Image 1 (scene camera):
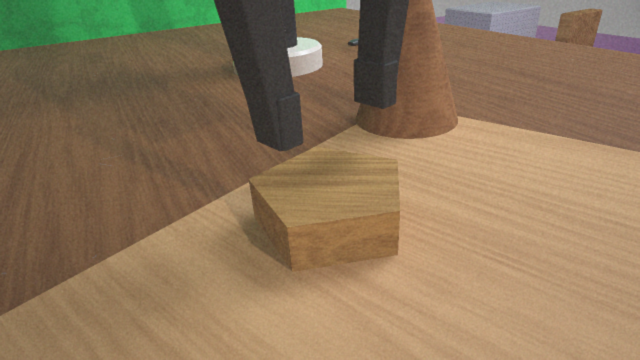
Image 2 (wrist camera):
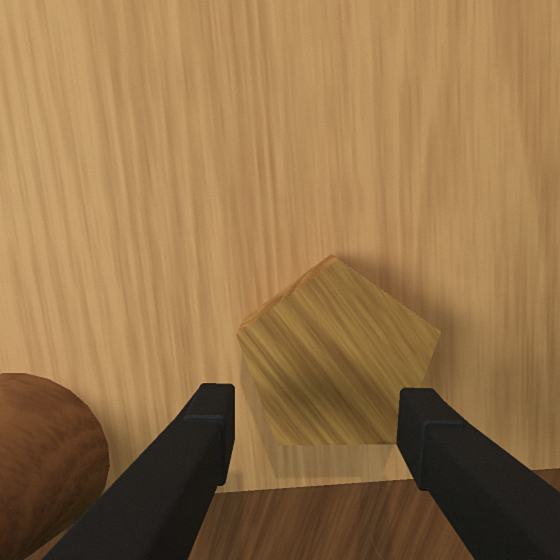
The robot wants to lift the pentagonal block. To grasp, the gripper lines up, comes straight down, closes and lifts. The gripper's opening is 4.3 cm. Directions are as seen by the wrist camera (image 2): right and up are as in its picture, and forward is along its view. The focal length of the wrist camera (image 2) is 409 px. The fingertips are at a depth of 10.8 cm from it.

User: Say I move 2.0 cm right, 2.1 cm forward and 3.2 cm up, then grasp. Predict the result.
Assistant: A finger hits the pentagonal block on the way in.

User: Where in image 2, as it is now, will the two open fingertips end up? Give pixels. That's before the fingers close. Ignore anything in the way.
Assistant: [304, 289] and [440, 292]
